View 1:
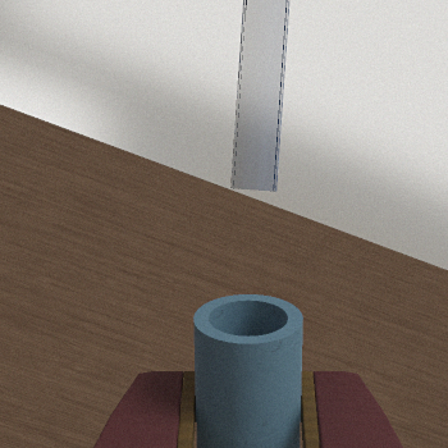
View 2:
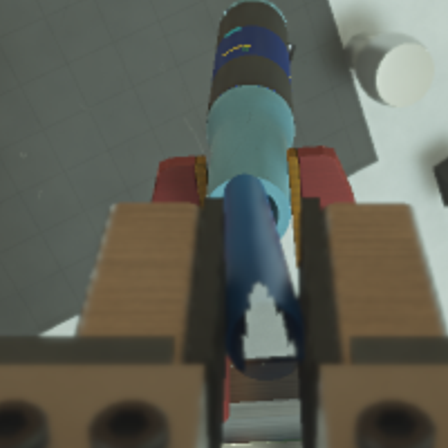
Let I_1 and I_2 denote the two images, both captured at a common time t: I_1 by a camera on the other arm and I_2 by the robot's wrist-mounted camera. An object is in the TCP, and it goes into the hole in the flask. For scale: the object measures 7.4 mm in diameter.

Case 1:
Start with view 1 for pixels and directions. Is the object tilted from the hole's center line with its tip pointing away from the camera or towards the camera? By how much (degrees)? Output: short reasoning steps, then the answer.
If it were straight, the object would be seen about 72° from end-on
It's seen about 89° from end-on
Its back end leans 89 - 72 = 17° away from the camera, so its tip points towards the camera
Final answer: Towards, 17 deg
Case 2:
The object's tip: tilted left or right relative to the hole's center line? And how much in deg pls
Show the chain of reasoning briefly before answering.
Tip at (253, 189)
20 mm back along its center line: (262, 64)
If it were straight, that would be at (254, 64)
The difference has a component of 8.5 px right
At about 6.42 px/mm, that's 8.5 / 6.42 = 1.3 mm
Its back end leans asin(1.3 / 20) = 4° that way, so its tip points left
Final answer: Left, 4 deg
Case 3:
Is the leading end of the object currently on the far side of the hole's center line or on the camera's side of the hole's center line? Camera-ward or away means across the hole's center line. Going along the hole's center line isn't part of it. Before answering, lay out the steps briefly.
View 1: tip at (253, 189), hole at (248, 317)
View 2: tip at (244, 195), hole at (247, 215)
Let g be the gap along the axis, d the offset away from view 1's camera, and s the offset to the right in view 1
s ≈ 0.8 mm
In view 1 it looks 20.4 mm out along the axis: 0.89 g + 0.45 d = 20.4
In view 2 it looks -3.5 mm out along the axis: 0.47 g - 0.88 d - 0.1 s = -3.5
Solving: g = 16.5 mm, d = 12.7 mm
Final answer: Far side
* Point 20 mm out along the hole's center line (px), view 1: (248, 194)
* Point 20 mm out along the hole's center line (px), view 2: (246, 268)
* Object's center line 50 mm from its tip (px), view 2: (254, 259)
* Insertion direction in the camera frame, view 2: [0.00, -0.48, 0.88]
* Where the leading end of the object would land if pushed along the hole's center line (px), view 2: (246, 155)
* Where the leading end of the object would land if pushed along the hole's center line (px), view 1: (253, 283)
